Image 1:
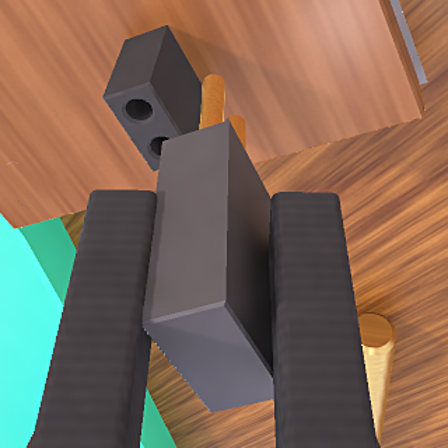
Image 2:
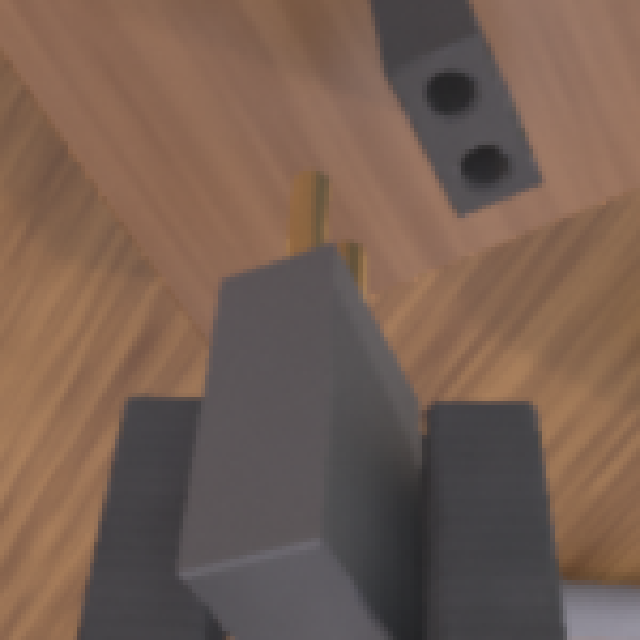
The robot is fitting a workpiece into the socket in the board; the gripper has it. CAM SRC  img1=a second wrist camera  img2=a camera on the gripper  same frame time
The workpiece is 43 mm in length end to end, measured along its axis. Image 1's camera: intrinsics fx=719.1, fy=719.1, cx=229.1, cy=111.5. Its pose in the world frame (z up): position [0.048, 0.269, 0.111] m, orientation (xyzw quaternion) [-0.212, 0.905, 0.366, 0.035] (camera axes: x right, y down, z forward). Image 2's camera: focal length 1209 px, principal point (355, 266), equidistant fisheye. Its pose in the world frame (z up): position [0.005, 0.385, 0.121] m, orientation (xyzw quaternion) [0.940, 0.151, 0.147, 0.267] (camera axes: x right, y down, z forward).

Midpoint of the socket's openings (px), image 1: (150, 130)
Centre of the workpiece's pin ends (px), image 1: (224, 103)
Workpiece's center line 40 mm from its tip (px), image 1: (218, 338)
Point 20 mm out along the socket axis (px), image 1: (123, 225)
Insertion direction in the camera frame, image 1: [0.10, -0.62, 0.78]
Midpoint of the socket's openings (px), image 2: (468, 132)
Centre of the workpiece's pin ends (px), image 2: (330, 220)
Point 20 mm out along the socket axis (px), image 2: (509, 277)
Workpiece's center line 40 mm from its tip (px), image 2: (312, 602)
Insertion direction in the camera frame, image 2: [-0.07, -0.60, 0.79]
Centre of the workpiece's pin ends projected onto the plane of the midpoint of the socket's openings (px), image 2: (329, 210)
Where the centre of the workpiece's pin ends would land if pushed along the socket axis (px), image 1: (225, 97)
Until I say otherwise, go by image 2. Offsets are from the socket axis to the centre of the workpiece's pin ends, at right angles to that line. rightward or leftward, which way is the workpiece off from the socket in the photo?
leftward
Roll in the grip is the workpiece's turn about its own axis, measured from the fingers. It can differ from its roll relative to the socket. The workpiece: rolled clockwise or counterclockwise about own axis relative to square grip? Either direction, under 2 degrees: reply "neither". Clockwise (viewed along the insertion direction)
Counterclockwise
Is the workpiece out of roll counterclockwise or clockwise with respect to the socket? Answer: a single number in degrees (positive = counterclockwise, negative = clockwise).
-2
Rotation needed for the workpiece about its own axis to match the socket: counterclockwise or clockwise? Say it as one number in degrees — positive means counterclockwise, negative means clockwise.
2
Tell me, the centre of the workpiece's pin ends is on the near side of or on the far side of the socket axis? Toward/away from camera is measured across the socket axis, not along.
Far side
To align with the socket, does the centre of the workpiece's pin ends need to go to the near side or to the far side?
Near side
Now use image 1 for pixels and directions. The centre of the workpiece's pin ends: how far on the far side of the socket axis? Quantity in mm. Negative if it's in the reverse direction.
-9.7
